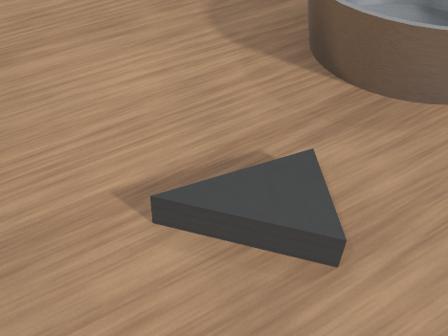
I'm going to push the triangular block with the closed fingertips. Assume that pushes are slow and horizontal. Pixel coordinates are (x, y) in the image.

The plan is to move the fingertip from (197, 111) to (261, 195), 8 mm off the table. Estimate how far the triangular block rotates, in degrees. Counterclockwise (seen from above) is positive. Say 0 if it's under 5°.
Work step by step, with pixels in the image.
In the image, it goes mostly down.
The center of mass is at (267, 205).
The push's line passes through the center of mass.
Pushing down, through the center of mass, slides it with almost no turn.
Answer: 0
